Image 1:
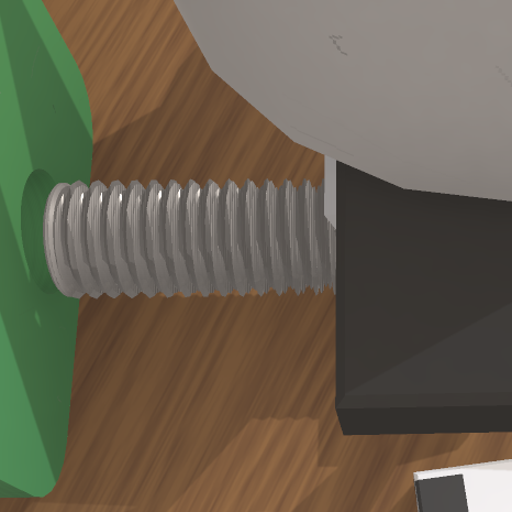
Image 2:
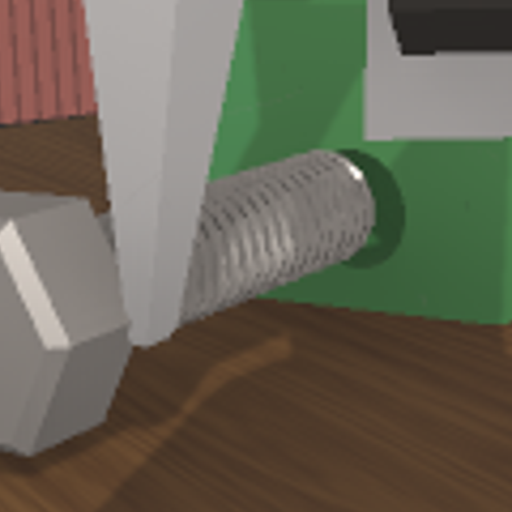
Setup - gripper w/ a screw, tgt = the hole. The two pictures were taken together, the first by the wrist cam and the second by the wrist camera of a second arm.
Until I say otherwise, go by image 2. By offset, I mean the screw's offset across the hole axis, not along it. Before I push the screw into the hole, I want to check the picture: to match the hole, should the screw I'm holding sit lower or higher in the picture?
lower
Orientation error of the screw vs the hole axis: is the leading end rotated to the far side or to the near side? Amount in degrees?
near side, 1°
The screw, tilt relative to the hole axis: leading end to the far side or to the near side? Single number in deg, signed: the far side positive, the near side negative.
-1
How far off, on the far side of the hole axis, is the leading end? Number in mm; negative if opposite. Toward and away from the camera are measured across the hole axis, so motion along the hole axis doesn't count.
+2
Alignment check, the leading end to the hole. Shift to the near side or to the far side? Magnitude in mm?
near side, 2 mm
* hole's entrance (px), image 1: (46, 232)
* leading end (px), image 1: (63, 240)
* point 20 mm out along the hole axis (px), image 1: (160, 229)
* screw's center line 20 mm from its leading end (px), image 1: (180, 238)
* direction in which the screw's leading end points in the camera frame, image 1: [-1.00, 0.01, 0.02]
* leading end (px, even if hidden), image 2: (330, 204)
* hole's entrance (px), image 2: (354, 209)
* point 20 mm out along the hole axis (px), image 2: (285, 234)
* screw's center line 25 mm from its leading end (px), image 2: (238, 236)
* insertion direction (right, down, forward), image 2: [0.50, -0.09, 0.86]
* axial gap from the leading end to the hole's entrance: 4 mm
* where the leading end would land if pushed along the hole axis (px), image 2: (342, 199)
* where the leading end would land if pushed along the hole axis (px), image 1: (41, 240)
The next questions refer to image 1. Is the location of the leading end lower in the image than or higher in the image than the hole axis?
lower
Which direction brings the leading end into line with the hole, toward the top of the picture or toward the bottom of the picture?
up
